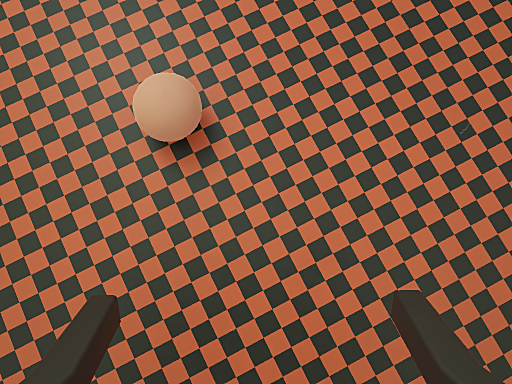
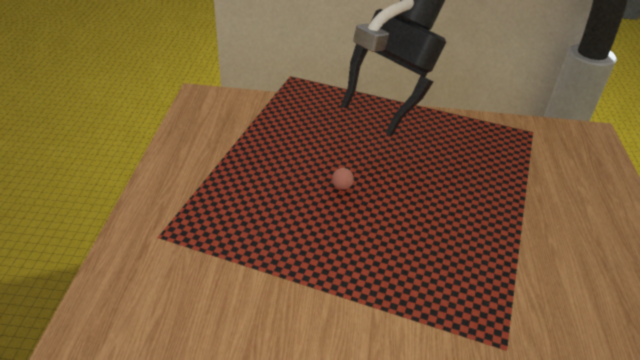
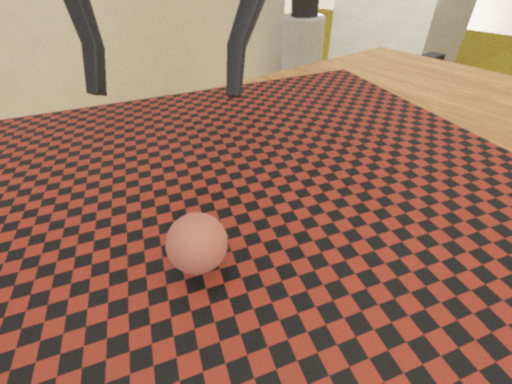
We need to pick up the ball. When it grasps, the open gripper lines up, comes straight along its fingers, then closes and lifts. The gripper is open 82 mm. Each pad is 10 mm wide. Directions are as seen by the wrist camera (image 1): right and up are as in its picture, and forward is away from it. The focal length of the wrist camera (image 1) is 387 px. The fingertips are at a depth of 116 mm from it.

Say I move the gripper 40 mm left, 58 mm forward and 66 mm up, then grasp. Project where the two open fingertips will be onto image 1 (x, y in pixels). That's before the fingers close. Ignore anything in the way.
[76, 122] and [259, 120]

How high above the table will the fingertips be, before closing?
13 mm

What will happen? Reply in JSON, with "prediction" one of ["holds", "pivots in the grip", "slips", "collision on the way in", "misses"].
{"prediction": "holds"}

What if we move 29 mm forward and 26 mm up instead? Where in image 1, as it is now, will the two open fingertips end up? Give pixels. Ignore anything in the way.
[146, 217] and [365, 214]

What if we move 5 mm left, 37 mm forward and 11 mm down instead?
[139, 309] and [347, 306]
